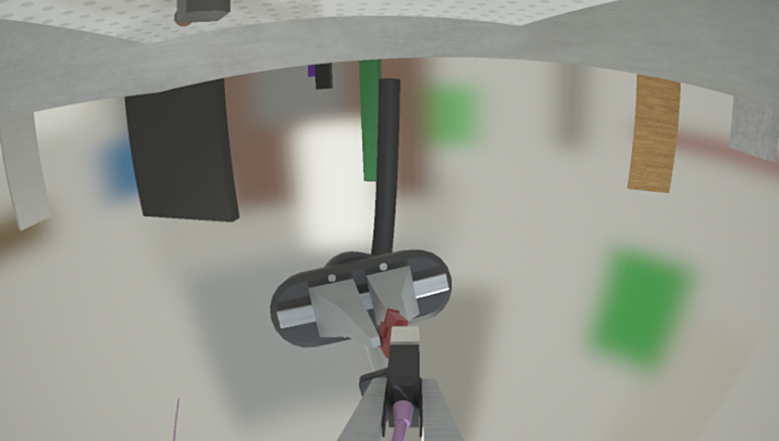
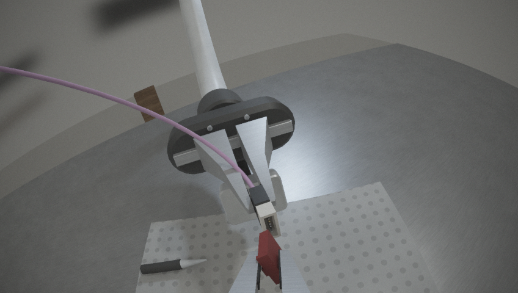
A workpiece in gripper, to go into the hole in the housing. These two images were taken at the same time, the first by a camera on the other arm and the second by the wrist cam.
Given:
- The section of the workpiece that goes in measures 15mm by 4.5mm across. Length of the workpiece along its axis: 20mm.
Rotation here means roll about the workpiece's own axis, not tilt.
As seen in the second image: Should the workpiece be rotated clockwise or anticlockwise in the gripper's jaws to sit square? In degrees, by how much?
clockwise, 27°
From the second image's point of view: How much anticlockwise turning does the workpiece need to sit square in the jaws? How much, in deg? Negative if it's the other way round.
-27
